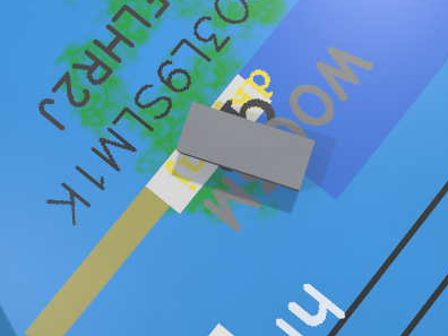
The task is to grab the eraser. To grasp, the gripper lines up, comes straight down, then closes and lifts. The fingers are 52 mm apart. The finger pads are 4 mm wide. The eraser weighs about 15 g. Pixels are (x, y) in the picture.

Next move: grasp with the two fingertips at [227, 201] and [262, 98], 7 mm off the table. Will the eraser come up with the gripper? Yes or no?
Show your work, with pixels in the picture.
Way in: clear.
The fingers overlap it by 6 mm from their tips.
Width at the pads: 23 mm
Once gripped, the pads press on it head-on.
Weight: about 15 g
Center of mass: [246, 147], 0 mm horizontally from the middle of where it's gripped
The pads can hold that.
Answer: Yes
